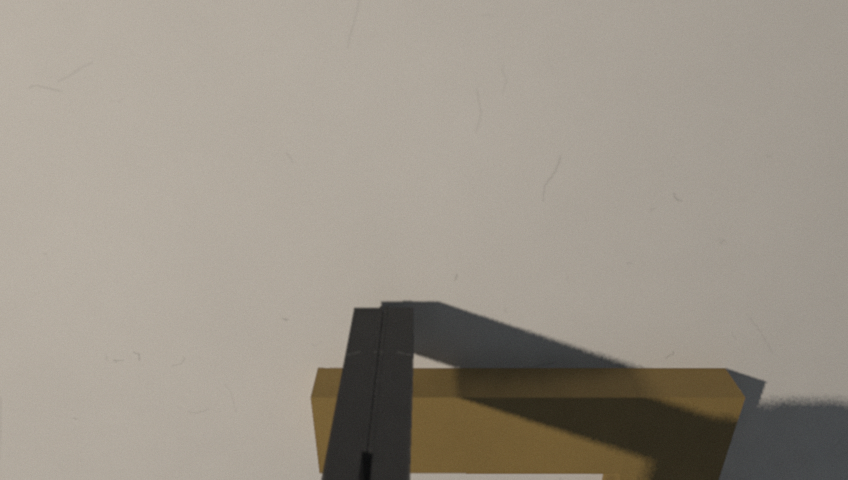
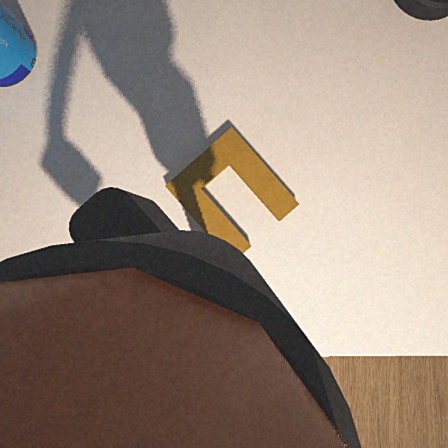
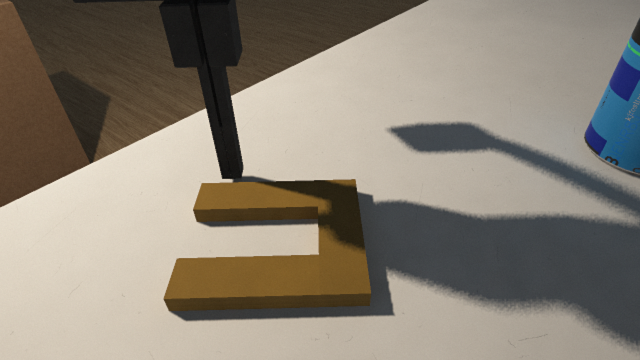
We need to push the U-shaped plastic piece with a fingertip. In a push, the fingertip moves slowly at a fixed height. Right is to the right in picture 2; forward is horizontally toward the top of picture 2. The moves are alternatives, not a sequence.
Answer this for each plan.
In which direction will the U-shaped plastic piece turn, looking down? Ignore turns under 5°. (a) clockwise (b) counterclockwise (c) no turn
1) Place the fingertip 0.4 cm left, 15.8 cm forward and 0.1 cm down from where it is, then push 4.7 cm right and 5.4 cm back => a
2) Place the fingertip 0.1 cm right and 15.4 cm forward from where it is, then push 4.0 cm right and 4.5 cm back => a
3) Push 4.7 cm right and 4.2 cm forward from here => b
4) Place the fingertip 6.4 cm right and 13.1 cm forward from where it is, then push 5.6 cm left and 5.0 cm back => b
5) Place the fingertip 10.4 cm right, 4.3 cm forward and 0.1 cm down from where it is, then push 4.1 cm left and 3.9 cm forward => b
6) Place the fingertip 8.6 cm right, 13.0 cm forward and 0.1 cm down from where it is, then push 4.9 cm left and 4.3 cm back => c
